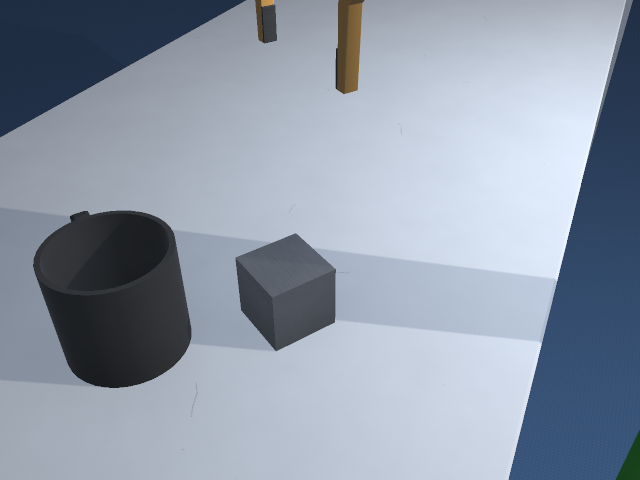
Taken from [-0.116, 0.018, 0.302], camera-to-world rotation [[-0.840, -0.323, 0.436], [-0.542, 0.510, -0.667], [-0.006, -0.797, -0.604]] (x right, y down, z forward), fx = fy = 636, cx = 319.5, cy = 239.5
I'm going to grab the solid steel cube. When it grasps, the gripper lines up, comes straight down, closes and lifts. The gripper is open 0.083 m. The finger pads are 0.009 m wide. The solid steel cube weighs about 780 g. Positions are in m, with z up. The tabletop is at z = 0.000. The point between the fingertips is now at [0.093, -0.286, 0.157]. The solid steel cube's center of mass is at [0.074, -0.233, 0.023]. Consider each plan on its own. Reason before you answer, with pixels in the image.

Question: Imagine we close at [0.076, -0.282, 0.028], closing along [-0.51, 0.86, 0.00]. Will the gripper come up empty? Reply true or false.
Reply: Open fingertips: [323, 284] and [326, 212]
Their height above the table: 0.028 m
Way in: a finger hits the solid steel cube at [328, 263].
Answer: true

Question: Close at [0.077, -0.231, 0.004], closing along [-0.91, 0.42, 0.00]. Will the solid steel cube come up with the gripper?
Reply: Open fingertips: [254, 277] and [315, 349]
Their height above the table: 0.004 m
Way in: clear.
The fingers overlap it by 0.042 m from their tips.
Width at the pads: 0.046 m
Once gripped, the pads press on it head-on.
Weight: about 780 g
Center of mass: [286, 290], 0.003 m horizontally from the middle of where it's gripped
The pads can hold that.
Answer: Yes

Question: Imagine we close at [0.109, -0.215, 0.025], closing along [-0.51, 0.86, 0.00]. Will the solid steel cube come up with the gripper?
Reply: Open fingertips: [216, 329] and [236, 246]
Their height above the table: 0.025 m
Way in: clear.
Between the pads: nothing. They close 0.002 m to the side of it.
Answer: No.

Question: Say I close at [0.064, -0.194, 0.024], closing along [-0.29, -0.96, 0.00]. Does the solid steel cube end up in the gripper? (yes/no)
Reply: Open fingertips: [206, 365] and [316, 301]
Their height above the table: 0.024 m
Way in: a finger hits the solid steel cube at [313, 270].
Answer: no

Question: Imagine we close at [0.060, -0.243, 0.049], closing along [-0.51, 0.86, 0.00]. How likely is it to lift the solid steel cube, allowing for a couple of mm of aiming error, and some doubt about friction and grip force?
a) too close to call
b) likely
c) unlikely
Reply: Open fingertips: [309, 303] and [315, 220]
Their height above the table: 0.049 m
Way in: clear.
Between the pads: nothing. They close 0.003 m short of it.
Answer: c
